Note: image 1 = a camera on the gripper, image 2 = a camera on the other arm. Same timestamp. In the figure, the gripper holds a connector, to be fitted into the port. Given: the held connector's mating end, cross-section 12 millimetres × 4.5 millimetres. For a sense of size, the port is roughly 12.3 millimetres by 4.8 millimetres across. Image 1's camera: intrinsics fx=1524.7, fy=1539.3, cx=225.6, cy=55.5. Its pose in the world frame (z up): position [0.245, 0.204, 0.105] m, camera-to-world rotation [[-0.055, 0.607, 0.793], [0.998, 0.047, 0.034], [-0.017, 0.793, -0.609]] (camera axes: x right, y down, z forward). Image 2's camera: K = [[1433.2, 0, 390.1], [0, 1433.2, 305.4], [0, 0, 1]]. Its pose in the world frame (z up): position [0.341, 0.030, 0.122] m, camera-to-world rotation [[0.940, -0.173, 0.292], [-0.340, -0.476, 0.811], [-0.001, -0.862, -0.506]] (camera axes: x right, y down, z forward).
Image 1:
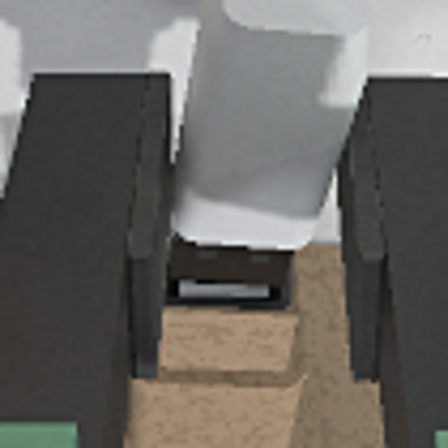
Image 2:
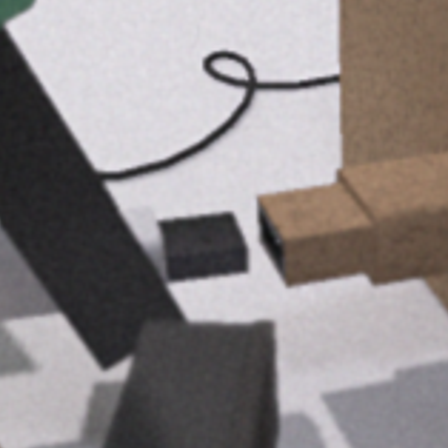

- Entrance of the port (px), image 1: (224, 278)
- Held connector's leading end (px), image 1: (227, 263)
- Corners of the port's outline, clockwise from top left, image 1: (167, 256), (281, 261), (282, 301), (166, 296)
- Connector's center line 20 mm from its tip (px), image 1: (253, 157)
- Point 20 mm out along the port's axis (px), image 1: (235, 175)
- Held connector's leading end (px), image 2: (241, 241)
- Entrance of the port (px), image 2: (271, 240)
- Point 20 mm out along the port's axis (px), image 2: (135, 263)
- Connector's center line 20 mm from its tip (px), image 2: (103, 258)
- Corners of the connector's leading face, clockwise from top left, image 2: (233, 209), (249, 246), (250, 274), (235, 236)
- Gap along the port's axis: 4 mm
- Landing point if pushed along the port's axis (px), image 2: (271, 236)
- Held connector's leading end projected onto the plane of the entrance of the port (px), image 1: (224, 284)
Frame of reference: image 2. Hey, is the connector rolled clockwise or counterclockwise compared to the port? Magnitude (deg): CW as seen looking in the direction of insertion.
0.0°
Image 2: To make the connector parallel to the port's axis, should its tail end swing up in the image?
No
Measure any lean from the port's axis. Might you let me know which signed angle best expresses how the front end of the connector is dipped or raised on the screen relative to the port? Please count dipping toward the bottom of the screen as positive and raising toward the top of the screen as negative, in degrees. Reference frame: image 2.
+2.2°
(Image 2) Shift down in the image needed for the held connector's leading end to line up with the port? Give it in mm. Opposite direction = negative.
1
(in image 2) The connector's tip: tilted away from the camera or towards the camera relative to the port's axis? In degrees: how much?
3.4° towards
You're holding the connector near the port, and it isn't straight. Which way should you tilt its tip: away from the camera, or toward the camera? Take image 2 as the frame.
away
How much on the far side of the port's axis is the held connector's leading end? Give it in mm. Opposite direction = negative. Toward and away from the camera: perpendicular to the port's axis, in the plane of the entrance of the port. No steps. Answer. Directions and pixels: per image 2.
0
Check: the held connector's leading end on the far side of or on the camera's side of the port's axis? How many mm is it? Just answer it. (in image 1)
1 mm to the camera's side
